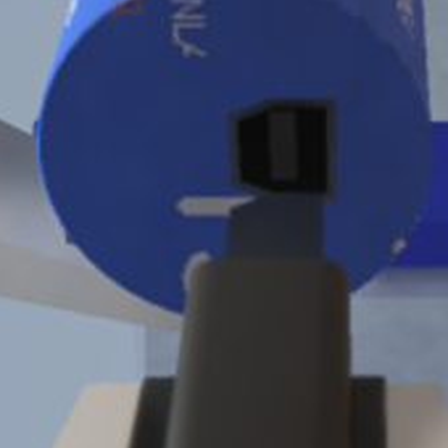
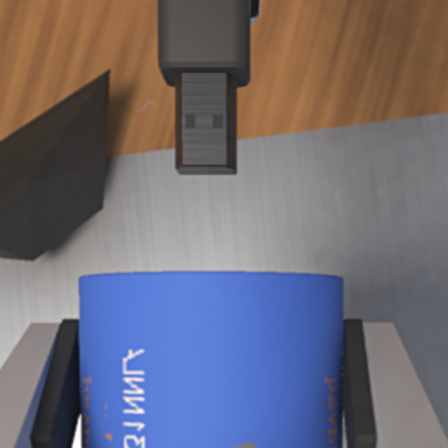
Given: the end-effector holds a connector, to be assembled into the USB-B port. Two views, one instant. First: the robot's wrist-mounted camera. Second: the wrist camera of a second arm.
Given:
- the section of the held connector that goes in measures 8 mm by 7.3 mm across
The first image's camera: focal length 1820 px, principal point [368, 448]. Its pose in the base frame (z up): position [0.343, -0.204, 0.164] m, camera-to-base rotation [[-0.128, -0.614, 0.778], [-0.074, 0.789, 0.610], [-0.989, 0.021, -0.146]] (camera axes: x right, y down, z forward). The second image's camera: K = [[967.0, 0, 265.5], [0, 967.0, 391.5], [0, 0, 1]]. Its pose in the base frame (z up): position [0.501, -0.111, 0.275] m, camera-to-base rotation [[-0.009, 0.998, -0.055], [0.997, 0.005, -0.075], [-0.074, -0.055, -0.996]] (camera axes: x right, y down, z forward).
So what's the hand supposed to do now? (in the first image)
It's lined up and straight, so guide it straight in.
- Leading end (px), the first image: [277, 237]
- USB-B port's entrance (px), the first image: [282, 150]
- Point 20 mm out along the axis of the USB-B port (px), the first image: [273, 277]
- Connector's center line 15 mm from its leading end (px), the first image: [270, 345]
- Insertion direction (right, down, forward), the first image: [0.00, -0.61, 0.79]
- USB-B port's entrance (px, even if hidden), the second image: [206, 279]
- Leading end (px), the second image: [206, 171]
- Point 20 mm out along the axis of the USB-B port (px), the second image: [206, 126]
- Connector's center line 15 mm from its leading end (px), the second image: [205, 54]
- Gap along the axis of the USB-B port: 14.2 mm
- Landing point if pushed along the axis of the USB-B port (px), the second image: [206, 279]
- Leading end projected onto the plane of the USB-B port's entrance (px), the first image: [283, 150]
